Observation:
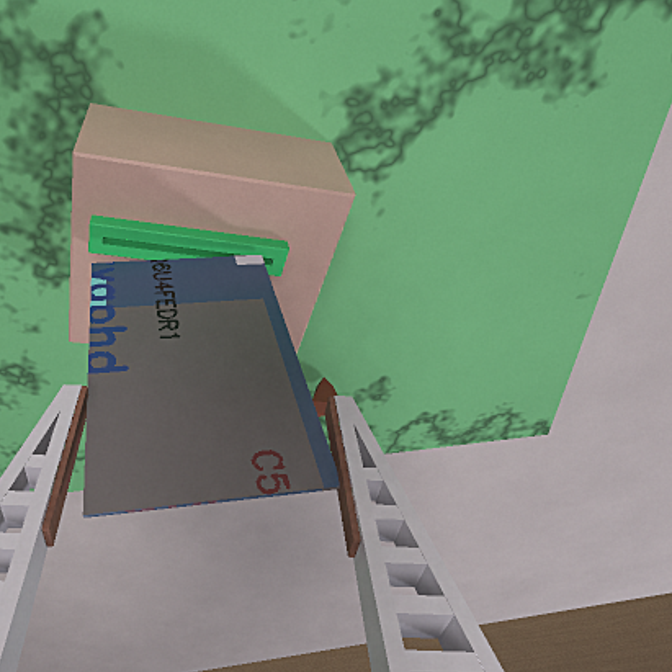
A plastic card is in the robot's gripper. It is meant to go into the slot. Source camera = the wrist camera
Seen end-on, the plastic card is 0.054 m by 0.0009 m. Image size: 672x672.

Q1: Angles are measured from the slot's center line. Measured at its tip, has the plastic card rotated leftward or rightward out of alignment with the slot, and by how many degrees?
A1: Leftward, 6°

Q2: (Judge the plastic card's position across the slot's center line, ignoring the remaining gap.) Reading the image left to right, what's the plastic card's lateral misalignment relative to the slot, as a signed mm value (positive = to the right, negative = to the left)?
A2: -3.6 mm

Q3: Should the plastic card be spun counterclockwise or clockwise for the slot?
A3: Clockwise

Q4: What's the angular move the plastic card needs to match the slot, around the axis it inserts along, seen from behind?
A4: 8 degrees clockwise
